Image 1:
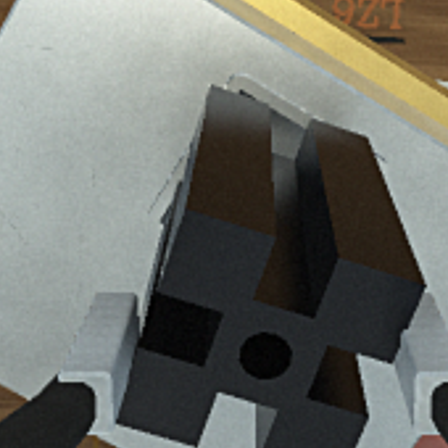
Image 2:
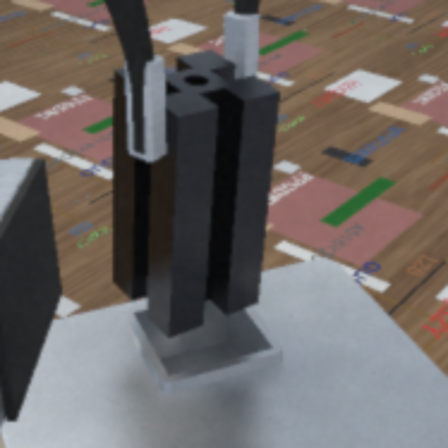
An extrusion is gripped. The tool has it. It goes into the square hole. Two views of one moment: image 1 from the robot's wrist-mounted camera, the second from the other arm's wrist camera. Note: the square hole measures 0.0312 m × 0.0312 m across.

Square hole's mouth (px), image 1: (266, 197)
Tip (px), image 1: (262, 186)
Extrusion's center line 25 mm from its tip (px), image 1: (263, 234)
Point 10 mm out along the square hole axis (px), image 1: (267, 211)
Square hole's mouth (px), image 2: (201, 329)
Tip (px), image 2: (184, 292)
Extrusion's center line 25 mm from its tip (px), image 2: (188, 218)
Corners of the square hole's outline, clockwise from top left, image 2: (132, 312), (230, 289), (273, 348), (169, 376)
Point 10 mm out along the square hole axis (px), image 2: (201, 301)
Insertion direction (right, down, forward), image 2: [-0.02, 0.88, 0.48]
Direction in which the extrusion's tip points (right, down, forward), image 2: [-0.08, 0.86, 0.51]
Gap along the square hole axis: 12 mm
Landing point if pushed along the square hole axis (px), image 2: (185, 324)
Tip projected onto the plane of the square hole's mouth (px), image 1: (262, 171)
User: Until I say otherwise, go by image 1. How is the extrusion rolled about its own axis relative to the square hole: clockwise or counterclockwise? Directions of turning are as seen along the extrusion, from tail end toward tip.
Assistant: Counterclockwise
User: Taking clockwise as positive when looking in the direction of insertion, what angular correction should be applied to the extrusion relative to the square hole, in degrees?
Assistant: 13°
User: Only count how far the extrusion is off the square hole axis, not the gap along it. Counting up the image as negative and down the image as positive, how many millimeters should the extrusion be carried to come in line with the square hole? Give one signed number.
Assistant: +5 mm
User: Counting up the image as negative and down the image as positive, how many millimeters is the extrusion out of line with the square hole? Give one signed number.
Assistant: -5 mm
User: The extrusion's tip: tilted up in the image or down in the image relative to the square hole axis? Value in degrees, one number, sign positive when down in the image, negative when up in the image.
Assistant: -4
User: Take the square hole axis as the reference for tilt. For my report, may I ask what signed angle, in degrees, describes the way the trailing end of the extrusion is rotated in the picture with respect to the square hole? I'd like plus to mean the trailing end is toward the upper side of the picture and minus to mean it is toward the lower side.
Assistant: -4°
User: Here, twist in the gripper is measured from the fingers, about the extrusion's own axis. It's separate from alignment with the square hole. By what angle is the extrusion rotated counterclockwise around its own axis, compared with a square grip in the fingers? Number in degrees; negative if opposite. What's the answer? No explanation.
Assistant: -19
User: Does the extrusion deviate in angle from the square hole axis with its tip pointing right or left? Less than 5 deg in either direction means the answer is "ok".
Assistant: ok
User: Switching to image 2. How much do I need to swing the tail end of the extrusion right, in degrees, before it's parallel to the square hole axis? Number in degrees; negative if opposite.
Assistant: -3
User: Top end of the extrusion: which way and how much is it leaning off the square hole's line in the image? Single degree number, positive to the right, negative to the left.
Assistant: 3°
